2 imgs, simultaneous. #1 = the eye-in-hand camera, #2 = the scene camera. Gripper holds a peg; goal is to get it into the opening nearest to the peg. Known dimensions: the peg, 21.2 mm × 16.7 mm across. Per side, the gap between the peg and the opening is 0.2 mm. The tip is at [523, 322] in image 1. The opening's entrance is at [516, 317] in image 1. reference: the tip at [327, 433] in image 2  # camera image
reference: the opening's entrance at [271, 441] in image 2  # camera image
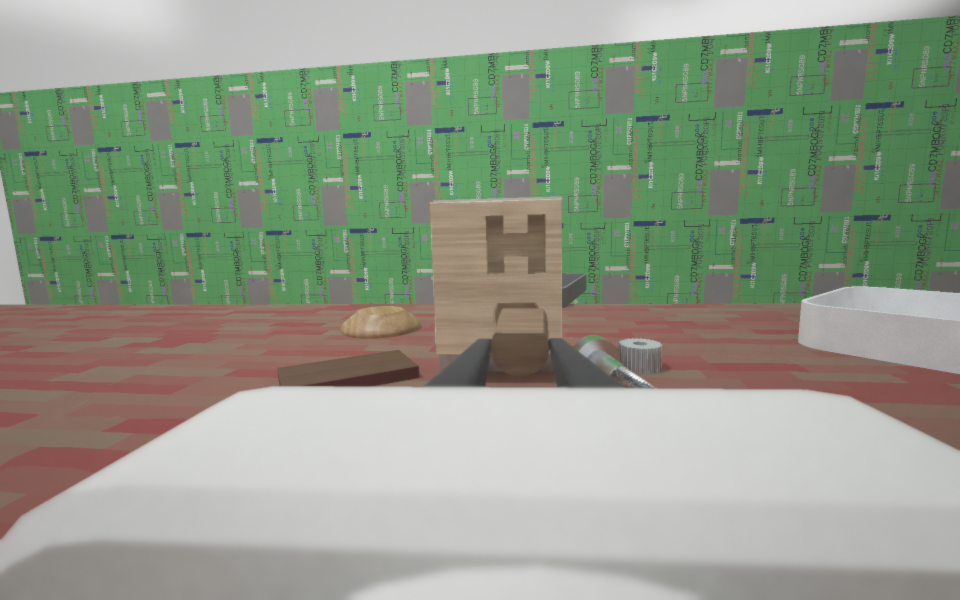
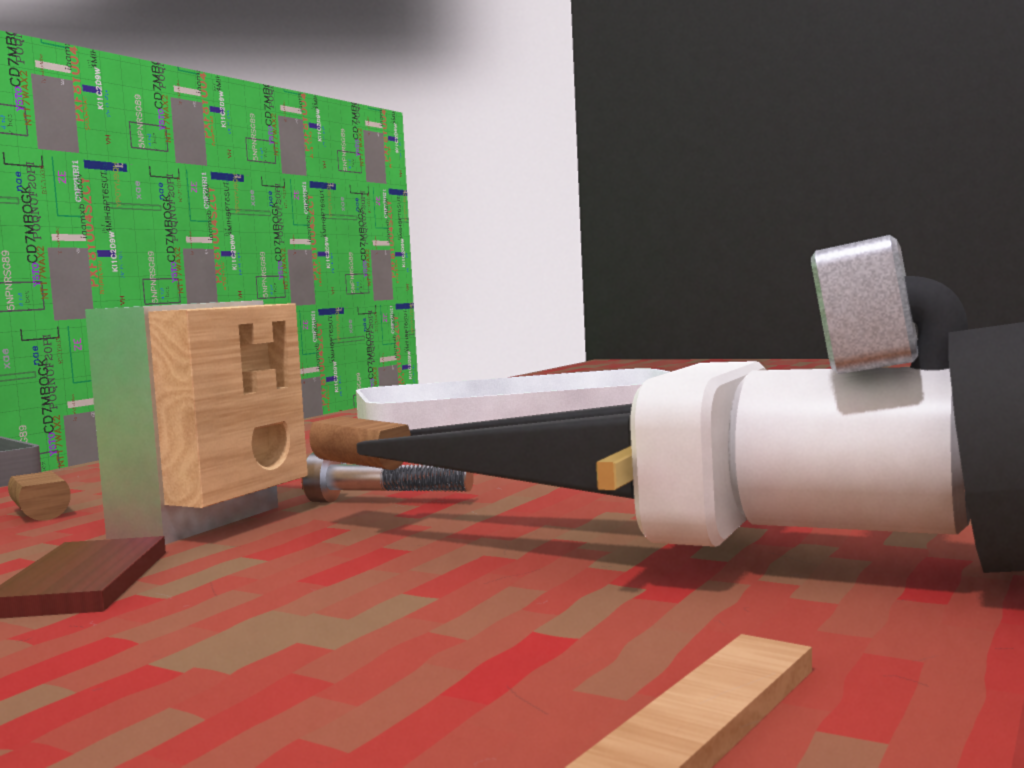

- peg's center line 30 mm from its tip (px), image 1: [519, 345]
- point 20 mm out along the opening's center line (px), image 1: [516, 326]
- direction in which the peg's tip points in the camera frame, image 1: [0.13, -0.23, 0.96]
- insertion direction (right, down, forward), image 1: [0.08, -0.16, 0.98]
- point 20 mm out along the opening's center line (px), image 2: [309, 442]
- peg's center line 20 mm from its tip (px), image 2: [366, 439]
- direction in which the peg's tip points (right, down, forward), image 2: [-0.86, -0.08, 0.50]
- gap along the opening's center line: 27.2 mm
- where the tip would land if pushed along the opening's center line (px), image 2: [275, 432]
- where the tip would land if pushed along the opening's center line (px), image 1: [522, 310]

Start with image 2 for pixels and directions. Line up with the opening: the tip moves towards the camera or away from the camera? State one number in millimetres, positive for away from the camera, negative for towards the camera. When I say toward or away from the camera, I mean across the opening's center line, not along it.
-2.0

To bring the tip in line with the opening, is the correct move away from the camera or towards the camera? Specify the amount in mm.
towards, 2.0 mm

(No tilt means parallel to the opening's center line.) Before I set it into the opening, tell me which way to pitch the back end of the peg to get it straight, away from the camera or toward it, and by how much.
Away from the camera by 2°

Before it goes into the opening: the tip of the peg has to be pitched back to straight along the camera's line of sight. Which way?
Toward the lens

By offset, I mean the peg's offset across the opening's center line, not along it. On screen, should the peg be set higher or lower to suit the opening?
lower
